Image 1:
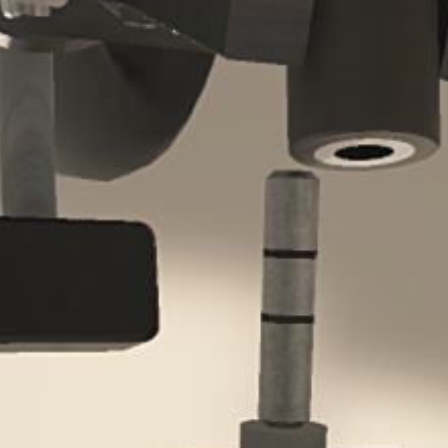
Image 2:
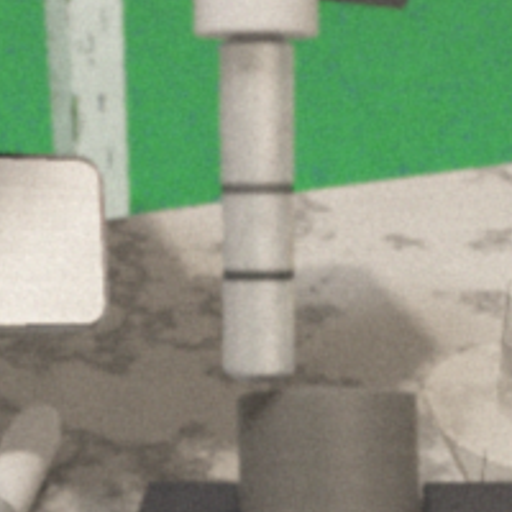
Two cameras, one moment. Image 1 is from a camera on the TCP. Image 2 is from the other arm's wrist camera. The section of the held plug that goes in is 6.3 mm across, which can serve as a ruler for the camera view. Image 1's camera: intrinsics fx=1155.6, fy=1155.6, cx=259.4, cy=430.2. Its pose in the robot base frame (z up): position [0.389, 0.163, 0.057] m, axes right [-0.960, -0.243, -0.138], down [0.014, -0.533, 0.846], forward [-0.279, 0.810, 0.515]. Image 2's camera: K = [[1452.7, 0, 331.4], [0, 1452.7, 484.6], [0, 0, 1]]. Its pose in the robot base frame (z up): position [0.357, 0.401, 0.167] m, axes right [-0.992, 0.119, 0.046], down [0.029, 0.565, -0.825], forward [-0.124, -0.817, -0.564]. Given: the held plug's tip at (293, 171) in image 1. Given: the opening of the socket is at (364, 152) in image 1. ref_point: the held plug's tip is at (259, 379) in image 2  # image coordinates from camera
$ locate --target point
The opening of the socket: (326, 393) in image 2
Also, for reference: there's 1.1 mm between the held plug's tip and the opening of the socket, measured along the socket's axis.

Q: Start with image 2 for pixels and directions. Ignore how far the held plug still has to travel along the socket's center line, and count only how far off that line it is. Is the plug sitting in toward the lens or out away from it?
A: in
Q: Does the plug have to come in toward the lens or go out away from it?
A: out
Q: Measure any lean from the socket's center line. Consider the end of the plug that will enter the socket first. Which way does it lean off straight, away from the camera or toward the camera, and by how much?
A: Away from the camera, 11.9°
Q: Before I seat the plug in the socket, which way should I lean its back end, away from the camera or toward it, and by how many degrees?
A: Away from the camera, by 11.9 degrees.
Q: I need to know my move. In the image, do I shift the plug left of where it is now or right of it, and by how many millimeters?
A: Right of it, 6.2 mm
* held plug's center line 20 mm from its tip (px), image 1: (286, 342)
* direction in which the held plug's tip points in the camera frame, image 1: [0.03, -0.98, -0.17]
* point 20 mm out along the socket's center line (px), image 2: (320, 182)
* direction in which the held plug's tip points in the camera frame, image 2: [0.00, 0.98, 0.21]
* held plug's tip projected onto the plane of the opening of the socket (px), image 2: (260, 391)
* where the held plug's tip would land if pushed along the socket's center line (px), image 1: (292, 161)
